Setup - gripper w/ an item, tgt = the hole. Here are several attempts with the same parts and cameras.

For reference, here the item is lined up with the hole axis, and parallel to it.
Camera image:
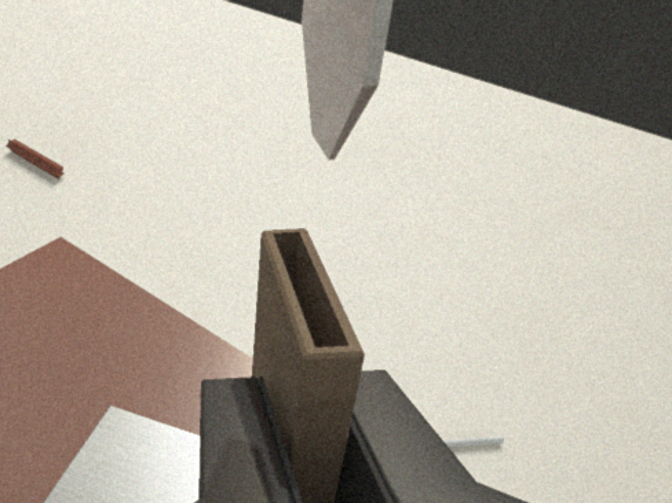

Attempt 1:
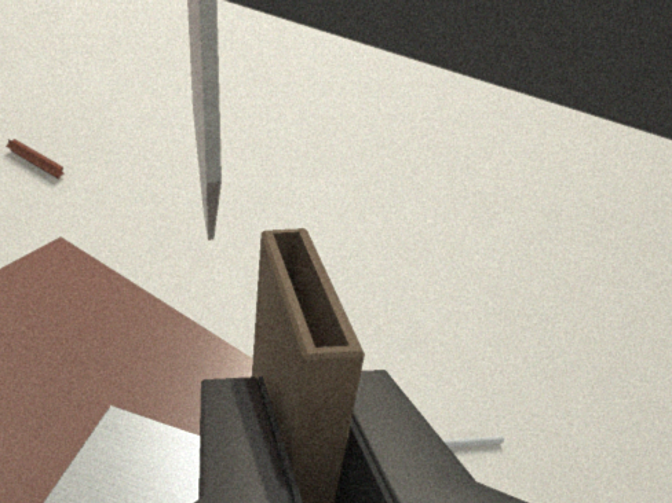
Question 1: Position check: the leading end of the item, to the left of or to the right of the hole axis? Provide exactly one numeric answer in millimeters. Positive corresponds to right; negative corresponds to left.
-10
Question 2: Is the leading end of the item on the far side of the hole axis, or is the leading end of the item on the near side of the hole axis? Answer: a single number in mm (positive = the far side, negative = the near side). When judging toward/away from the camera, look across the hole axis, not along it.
-4
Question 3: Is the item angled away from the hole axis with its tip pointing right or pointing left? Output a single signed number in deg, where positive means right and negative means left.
3
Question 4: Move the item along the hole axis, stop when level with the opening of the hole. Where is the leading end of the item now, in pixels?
[207, 295]
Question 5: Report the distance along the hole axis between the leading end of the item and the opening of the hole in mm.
8 mm

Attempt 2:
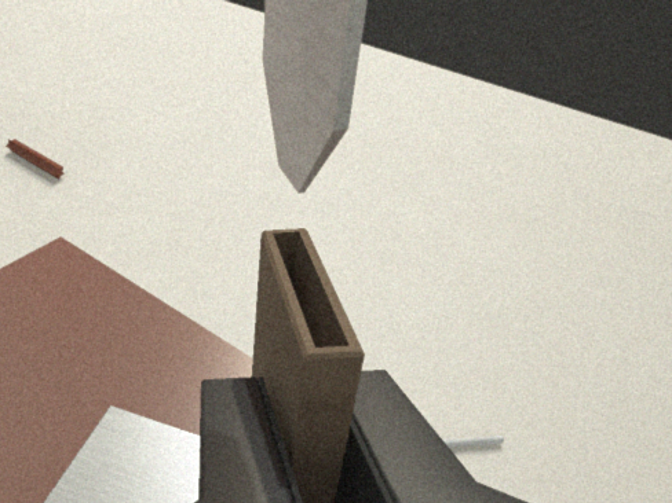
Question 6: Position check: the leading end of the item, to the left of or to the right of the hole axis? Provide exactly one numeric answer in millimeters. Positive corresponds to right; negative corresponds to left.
-3
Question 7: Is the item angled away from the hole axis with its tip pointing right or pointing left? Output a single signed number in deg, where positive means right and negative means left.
0
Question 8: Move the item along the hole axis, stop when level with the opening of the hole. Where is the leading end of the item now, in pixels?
[281, 282]
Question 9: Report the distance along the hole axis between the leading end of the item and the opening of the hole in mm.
11 mm

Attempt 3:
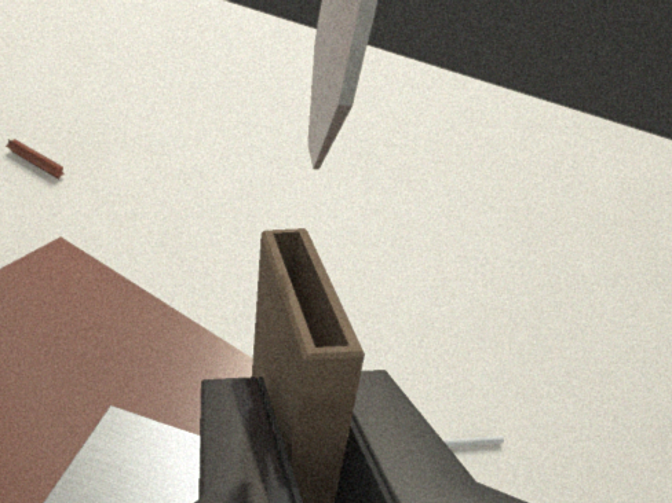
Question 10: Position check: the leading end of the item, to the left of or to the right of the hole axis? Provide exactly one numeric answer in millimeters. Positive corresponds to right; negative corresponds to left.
-1
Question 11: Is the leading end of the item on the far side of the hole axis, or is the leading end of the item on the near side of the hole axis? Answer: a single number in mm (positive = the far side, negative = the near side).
4
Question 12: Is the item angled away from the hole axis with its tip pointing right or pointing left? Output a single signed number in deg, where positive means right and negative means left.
-5
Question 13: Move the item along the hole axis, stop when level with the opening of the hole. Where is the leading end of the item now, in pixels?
[301, 262]
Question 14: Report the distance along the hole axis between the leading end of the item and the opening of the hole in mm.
12 mm

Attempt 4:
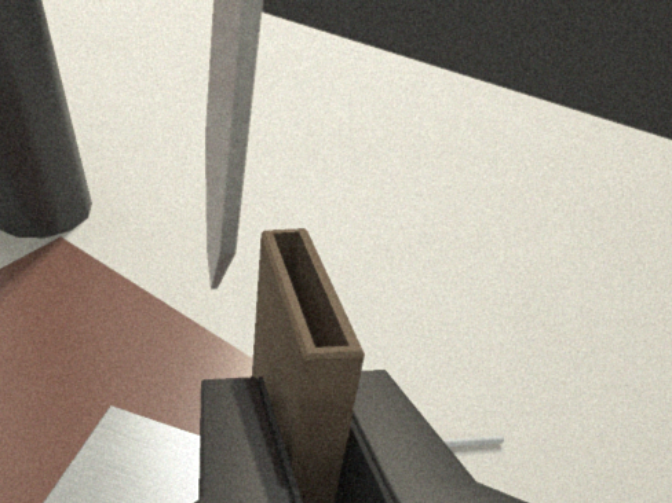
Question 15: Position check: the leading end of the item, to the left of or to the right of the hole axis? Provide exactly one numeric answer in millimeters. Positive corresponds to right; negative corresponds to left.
-9
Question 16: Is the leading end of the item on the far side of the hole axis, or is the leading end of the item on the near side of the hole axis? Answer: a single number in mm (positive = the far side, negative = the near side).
-9
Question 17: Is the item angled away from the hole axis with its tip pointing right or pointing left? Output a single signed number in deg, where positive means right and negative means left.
-4
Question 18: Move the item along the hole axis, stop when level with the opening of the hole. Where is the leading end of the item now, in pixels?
[211, 322]
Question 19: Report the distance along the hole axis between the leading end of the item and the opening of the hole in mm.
6 mm

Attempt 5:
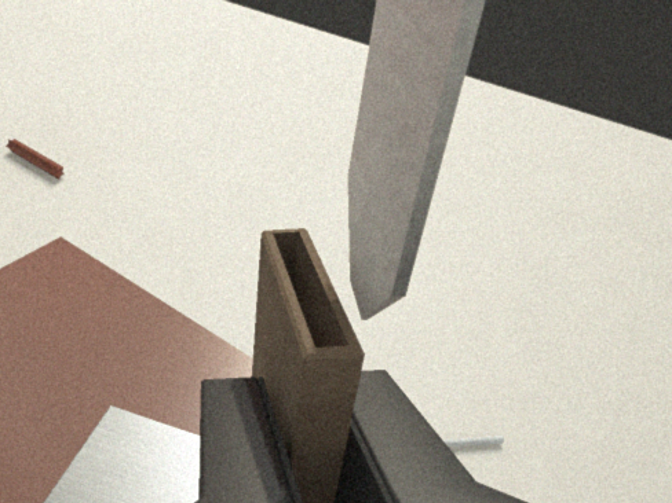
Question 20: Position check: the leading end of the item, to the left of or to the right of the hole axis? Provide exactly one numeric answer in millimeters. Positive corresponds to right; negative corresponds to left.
6
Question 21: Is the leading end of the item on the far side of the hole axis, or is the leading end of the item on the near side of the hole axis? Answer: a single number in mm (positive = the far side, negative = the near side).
-3
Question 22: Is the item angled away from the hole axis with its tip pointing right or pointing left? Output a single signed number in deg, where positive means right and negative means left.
-1
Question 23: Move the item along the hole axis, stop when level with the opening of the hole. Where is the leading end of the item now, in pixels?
[357, 302]
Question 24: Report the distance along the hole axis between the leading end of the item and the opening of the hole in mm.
0 mm
